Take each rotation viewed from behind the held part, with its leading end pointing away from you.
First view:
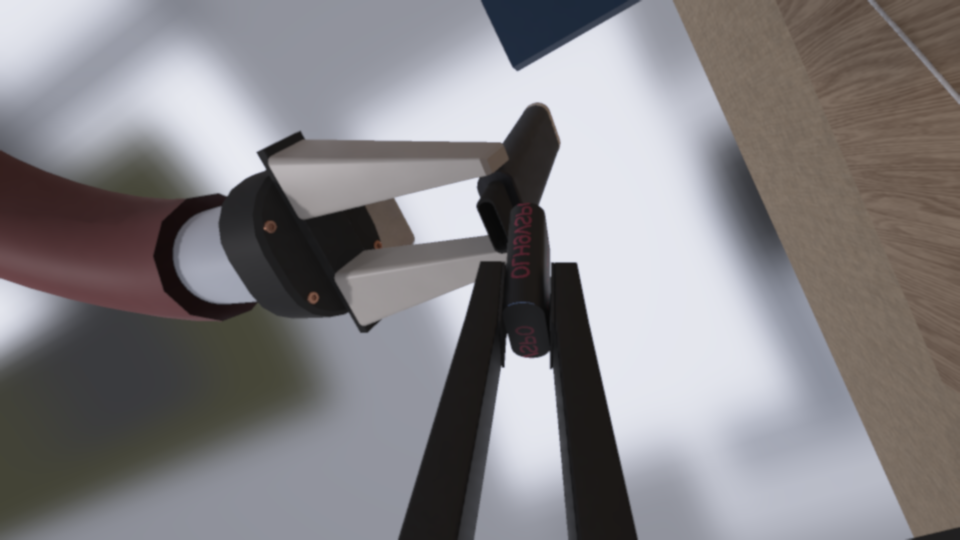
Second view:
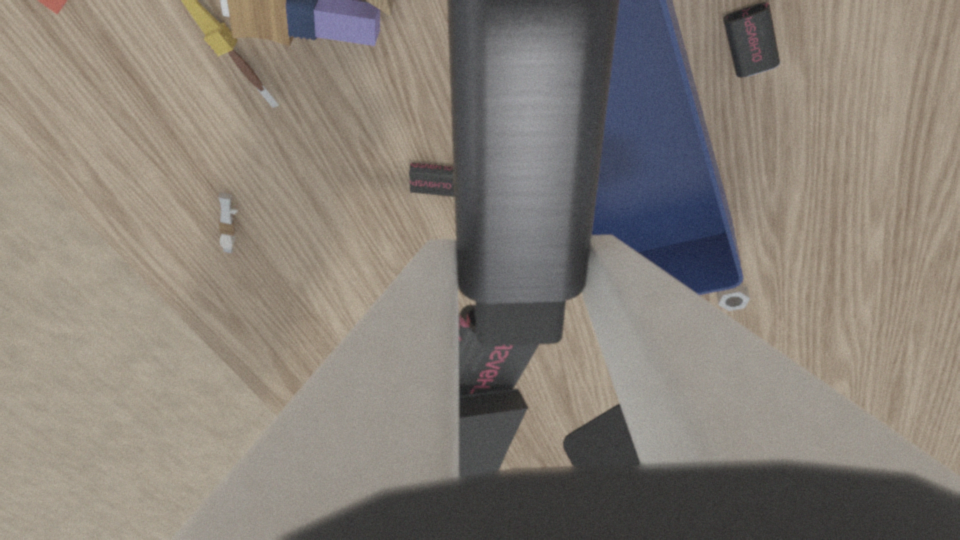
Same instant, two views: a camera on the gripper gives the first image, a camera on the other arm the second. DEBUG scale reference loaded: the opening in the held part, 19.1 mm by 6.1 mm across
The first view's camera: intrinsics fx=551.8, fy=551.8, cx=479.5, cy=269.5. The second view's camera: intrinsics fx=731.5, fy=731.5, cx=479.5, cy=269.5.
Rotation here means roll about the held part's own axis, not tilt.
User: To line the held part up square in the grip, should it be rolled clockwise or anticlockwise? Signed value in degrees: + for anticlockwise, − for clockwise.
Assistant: -7

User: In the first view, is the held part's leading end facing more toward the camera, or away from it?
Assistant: Away

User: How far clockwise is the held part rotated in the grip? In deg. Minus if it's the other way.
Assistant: -7
